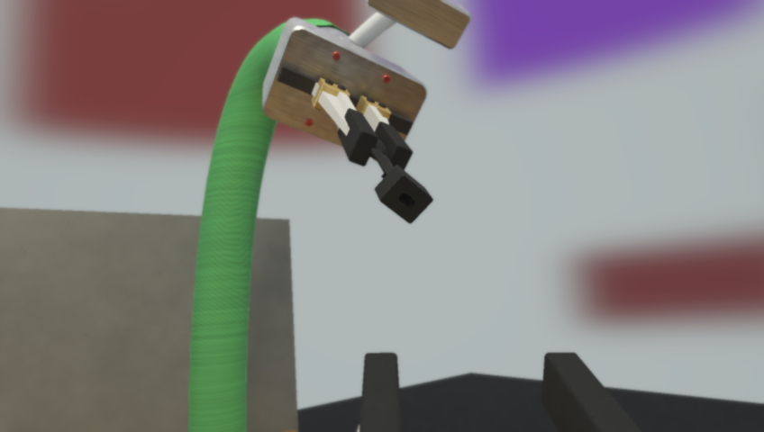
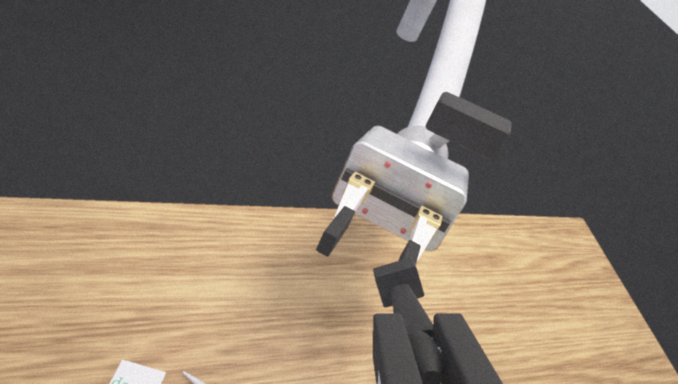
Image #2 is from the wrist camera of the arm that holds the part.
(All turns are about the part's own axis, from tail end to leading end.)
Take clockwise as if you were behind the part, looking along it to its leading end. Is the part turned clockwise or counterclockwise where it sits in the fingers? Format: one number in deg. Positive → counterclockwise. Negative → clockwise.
17
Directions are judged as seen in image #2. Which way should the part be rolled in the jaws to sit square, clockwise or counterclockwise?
clockwise
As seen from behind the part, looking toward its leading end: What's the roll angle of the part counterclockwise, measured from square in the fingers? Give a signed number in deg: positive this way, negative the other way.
17
